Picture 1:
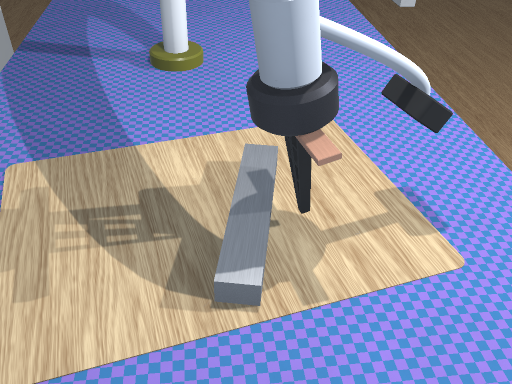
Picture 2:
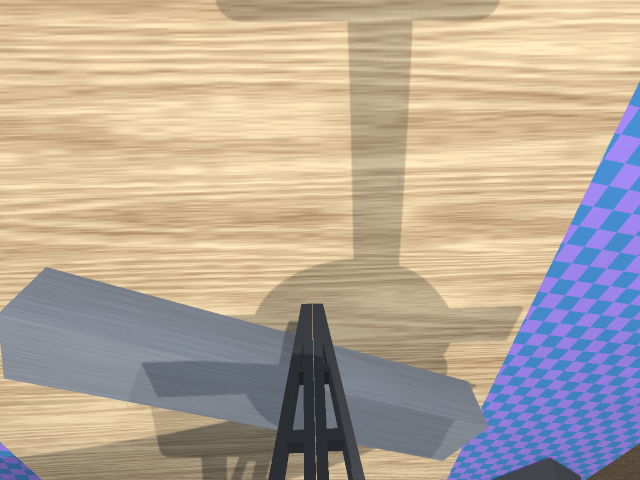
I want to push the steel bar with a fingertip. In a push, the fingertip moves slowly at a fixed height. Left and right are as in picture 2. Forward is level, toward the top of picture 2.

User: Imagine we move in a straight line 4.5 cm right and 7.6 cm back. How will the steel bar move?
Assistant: It slides, and turns clockwise by about 10° (seen from above).

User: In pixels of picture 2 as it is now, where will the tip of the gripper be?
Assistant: [400, 411]

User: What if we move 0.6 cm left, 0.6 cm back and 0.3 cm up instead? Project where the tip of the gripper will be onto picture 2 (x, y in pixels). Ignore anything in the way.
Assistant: [298, 327]

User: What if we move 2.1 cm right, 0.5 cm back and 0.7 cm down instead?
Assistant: [361, 305]

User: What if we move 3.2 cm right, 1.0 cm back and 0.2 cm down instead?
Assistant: [389, 321]

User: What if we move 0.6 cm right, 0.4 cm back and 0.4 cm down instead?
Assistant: [327, 309]

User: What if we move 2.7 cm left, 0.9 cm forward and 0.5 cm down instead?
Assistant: [242, 286]

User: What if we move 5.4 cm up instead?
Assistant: [316, 467]

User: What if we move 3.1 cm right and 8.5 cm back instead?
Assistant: [372, 421]
